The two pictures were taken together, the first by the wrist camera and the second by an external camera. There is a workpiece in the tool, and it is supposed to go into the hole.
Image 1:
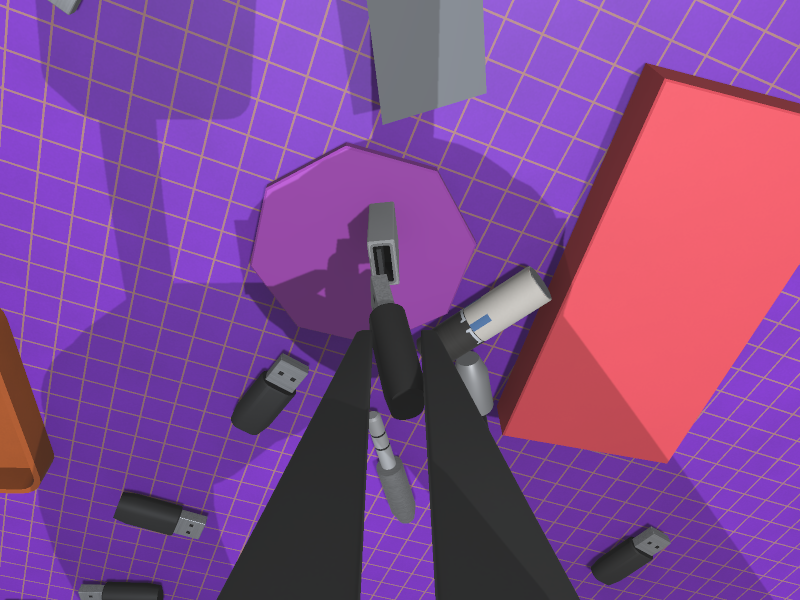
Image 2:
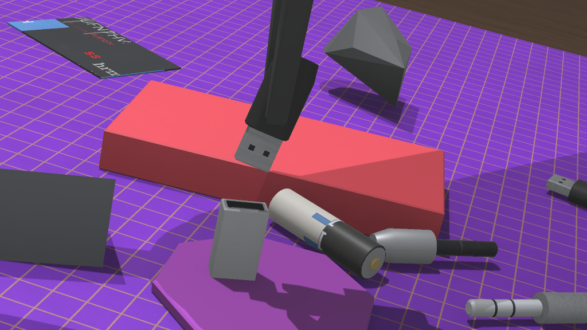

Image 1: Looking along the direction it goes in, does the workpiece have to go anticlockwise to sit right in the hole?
Yes
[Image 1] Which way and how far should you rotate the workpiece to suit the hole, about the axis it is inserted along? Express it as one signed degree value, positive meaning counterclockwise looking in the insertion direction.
+6°
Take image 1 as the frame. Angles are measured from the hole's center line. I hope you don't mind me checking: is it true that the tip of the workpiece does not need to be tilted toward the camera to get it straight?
Yes
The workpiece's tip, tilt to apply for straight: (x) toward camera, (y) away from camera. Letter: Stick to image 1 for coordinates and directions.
y
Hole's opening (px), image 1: (383, 264)
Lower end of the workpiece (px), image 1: (378, 289)
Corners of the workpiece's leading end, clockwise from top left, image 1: (370, 275), (386, 273), (386, 302), (370, 304)
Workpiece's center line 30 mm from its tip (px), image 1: (400, 375)
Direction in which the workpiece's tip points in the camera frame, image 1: [-0.20, -0.73, 0.65]
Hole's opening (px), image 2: (245, 205)
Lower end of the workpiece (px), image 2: (251, 164)
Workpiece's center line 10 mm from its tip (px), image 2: (263, 137)
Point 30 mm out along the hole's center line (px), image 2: (262, 124)
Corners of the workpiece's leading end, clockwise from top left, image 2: (233, 156), (266, 169), (268, 173), (235, 159)
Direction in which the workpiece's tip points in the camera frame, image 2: [-0.41, 0.90, 0.15]
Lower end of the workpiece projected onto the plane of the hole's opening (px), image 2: (242, 206)
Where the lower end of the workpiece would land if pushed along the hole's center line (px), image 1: (379, 261)
